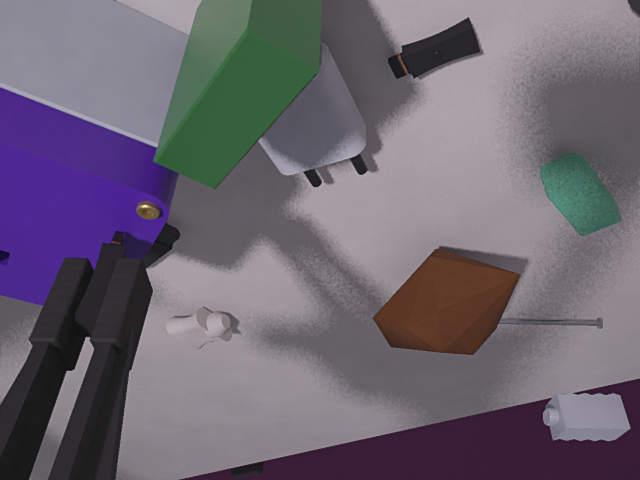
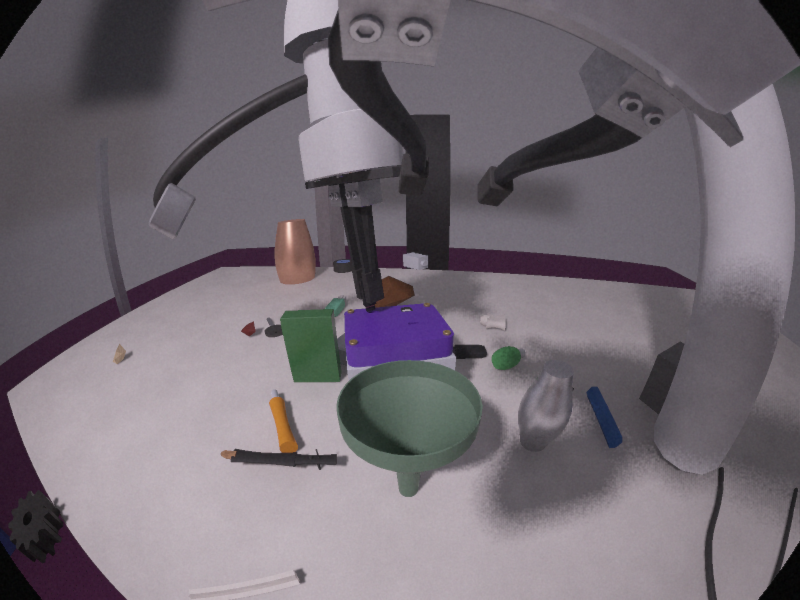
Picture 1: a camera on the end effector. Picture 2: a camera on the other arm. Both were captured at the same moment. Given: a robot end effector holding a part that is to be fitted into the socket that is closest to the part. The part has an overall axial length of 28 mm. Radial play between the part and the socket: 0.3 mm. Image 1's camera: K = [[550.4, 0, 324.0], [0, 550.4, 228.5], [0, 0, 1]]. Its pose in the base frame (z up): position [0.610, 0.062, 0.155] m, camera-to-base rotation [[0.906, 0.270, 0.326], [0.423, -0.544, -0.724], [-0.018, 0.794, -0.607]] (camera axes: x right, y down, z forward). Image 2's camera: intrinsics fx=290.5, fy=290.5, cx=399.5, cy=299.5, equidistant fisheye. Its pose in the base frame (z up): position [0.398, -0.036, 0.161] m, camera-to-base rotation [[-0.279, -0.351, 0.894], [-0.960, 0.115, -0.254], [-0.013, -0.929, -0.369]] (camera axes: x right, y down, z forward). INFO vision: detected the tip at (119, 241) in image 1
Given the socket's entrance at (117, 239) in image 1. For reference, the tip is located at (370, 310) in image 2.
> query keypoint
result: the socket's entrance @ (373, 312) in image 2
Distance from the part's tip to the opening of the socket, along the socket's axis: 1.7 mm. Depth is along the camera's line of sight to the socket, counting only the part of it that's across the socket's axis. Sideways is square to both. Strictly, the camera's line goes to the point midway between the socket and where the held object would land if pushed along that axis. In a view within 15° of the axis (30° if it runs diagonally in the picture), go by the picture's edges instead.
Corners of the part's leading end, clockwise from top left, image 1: (115, 231), (124, 233), (122, 250), (114, 249)
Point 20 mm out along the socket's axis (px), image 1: (98, 303)
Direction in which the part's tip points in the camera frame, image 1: [0.00, -0.72, 0.70]
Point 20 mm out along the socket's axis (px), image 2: (372, 288)
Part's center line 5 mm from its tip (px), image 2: (369, 304)
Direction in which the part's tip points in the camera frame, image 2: [0.11, 0.90, 0.43]
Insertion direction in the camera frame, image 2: [0.01, 0.93, 0.37]
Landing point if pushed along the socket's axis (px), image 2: (370, 312)
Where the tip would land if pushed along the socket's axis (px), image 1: (120, 236)
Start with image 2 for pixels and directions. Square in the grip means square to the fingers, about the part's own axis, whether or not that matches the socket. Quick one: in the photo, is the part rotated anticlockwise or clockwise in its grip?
It's rotated clockwise in its grip.
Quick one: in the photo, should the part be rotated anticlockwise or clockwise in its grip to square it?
It should be rotated anticlockwise in its grip.
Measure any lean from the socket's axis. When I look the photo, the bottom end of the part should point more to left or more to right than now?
left
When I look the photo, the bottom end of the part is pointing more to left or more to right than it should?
right
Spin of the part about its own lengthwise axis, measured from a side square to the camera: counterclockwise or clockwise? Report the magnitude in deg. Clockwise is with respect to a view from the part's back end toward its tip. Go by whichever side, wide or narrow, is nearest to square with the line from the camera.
Hard to tell from this view: somewhere between 27 deg clockwise and 24 deg counterclockwise. I'd look again from closer, or from another side.
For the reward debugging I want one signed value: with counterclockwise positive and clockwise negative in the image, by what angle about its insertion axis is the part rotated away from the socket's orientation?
14°
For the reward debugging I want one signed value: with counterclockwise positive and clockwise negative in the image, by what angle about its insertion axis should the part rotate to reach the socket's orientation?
-14°
